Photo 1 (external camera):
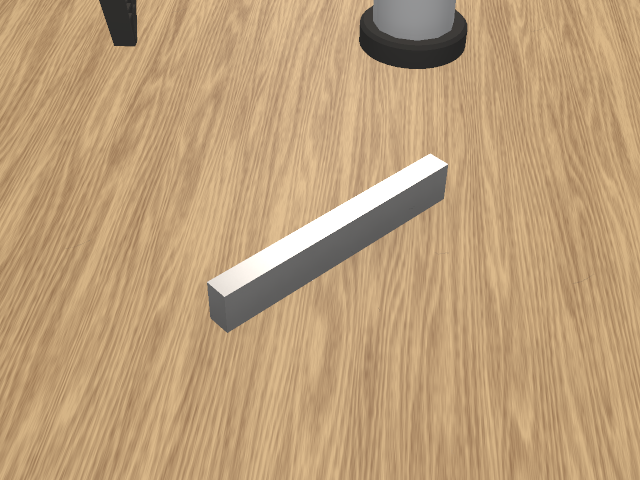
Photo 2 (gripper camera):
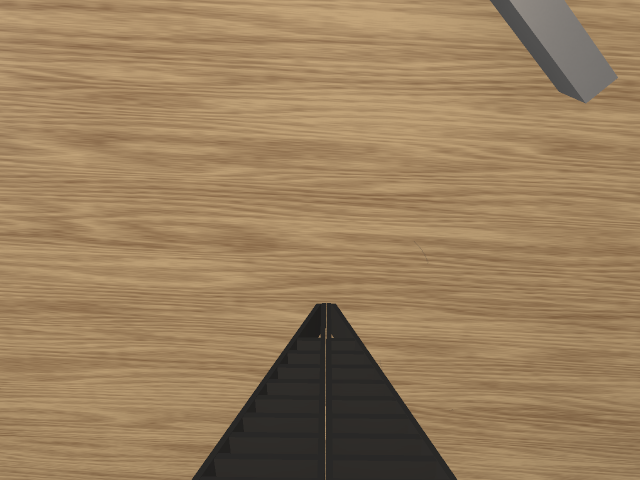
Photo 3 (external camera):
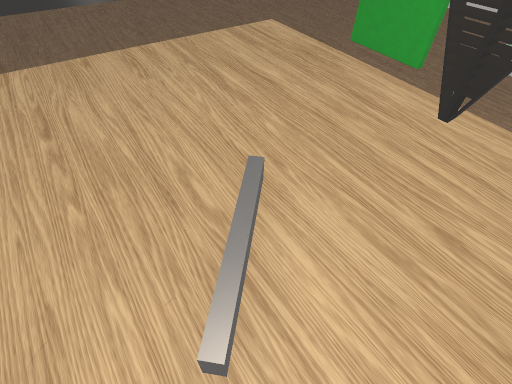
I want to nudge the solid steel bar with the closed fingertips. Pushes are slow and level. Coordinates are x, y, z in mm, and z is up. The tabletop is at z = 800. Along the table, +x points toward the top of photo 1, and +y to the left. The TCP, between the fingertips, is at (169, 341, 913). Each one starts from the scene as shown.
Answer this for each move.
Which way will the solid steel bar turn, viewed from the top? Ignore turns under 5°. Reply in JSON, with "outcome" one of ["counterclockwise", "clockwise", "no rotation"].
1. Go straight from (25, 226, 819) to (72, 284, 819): {"outcome": "clockwise"}
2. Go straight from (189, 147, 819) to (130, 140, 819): {"outcome": "clockwise"}
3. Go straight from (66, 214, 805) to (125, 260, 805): {"outcome": "clockwise"}
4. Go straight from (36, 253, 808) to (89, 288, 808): {"outcome": "clockwise"}
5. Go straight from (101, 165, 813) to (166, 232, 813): {"outcome": "counterclockwise"}
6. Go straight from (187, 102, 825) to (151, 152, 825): {"outcome": "no rotation"}
